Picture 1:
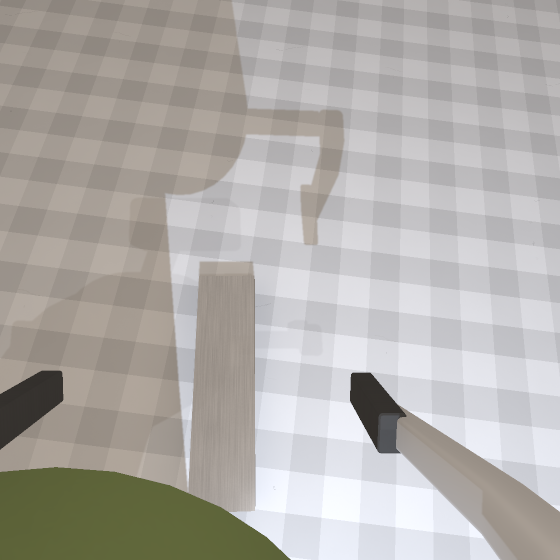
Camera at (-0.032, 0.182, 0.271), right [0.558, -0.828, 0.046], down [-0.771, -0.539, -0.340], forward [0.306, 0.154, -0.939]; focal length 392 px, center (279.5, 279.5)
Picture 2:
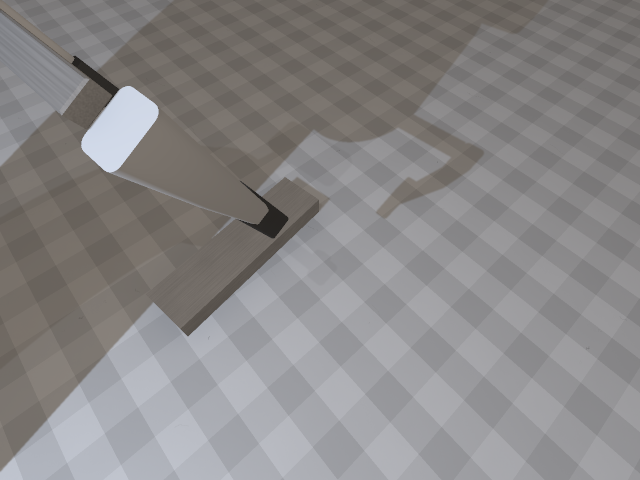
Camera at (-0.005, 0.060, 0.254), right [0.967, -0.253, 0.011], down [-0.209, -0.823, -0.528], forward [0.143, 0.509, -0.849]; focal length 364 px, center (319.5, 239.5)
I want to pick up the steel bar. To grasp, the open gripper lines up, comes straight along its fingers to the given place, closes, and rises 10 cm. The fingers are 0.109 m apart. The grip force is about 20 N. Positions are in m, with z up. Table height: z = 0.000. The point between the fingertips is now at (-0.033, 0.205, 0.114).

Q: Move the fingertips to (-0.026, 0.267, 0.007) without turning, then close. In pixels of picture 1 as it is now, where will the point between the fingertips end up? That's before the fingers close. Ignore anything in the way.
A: (161, 338)

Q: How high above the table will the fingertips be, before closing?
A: 0.007 m

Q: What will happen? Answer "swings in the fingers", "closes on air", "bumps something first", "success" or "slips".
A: bumps something first

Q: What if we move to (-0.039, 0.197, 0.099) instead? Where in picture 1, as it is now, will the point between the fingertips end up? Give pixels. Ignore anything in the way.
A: (219, 415)

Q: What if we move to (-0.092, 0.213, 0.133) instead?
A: (57, 538)

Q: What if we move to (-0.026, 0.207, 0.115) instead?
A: (214, 369)

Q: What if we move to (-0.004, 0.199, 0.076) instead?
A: (263, 350)

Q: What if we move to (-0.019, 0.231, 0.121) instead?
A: (175, 316)

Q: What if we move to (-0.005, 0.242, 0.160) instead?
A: (149, 228)

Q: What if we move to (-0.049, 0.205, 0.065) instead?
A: (201, 423)

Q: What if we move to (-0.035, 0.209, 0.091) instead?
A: (205, 391)
